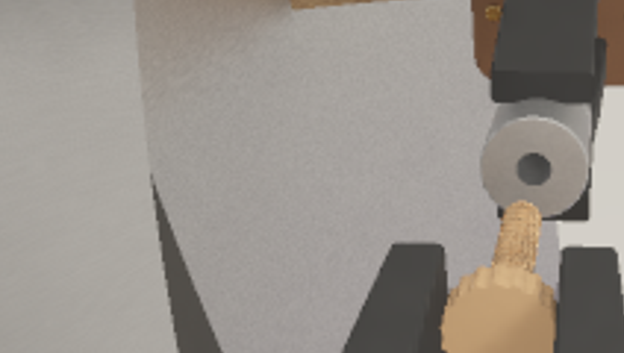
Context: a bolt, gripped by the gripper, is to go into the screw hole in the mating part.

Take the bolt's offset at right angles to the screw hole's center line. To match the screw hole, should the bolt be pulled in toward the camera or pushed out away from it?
Pushed out
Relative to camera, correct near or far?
Far
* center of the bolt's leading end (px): [522, 218]
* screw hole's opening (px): [533, 169]
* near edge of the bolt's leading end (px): [525, 201]
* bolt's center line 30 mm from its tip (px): [502, 321]
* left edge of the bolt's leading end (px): [503, 215]
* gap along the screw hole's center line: 25 mm
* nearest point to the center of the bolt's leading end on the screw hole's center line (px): [522, 229]
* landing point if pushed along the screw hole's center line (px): [534, 160]
